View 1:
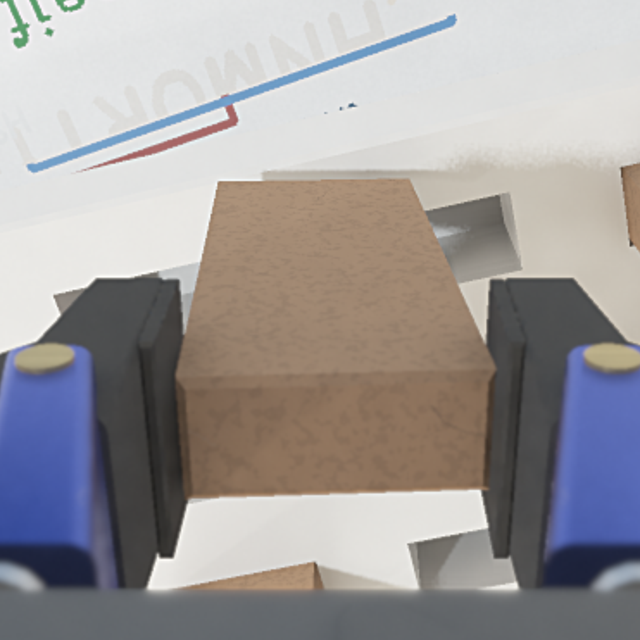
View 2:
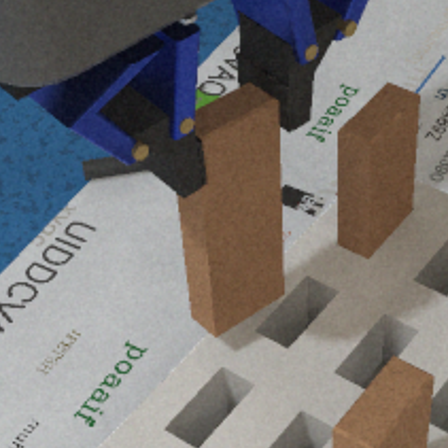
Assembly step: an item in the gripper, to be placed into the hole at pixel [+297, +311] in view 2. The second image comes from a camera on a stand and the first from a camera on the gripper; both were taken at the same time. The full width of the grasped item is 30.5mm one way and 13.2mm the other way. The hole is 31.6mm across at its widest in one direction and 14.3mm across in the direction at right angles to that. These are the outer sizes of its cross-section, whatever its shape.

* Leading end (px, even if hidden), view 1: (314, 219)
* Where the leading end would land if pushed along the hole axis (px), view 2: (240, 325)

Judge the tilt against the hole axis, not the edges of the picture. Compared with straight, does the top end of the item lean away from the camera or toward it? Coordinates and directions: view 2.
away

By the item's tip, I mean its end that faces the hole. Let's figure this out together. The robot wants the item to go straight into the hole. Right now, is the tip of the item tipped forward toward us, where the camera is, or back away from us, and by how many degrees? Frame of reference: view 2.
Forward toward us, 4 degrees.
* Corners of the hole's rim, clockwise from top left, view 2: (306, 275), (339, 291), (288, 348), (254, 331)
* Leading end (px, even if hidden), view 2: (238, 307)
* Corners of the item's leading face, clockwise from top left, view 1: (224, 185), (403, 182), (401, 251), (227, 254)

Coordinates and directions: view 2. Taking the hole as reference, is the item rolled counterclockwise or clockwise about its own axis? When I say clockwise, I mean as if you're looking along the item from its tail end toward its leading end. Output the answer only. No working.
Clockwise
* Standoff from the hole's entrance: 9.3 mm

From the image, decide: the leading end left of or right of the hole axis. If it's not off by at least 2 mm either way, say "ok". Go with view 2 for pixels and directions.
Left

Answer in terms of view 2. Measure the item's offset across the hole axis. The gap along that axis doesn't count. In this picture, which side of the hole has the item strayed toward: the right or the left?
It has strayed toward the left.
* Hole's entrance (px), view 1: (426, 251)

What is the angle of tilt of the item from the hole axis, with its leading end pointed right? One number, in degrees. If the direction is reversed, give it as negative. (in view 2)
-1

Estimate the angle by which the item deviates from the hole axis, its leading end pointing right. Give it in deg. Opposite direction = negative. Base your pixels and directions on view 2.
-1
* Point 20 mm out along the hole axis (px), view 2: (295, 271)
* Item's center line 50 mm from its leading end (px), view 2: (229, 192)
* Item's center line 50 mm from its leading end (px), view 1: (326, 329)
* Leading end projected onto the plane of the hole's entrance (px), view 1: (316, 202)
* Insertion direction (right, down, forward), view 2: [0.06, 0.59, 0.81]
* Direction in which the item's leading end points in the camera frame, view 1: [-0.06, -0.42, 0.90]

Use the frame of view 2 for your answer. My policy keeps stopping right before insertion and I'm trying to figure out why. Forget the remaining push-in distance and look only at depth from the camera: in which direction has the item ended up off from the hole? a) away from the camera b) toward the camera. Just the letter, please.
b
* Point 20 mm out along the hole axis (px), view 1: (434, 293)

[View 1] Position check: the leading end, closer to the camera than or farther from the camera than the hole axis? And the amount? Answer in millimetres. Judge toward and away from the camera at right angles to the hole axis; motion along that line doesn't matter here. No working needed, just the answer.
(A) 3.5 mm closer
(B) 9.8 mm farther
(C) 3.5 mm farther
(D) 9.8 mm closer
D

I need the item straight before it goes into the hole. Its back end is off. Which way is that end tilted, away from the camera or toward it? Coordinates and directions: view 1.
Toward the camera.

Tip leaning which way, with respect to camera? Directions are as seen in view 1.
Away from the camera.
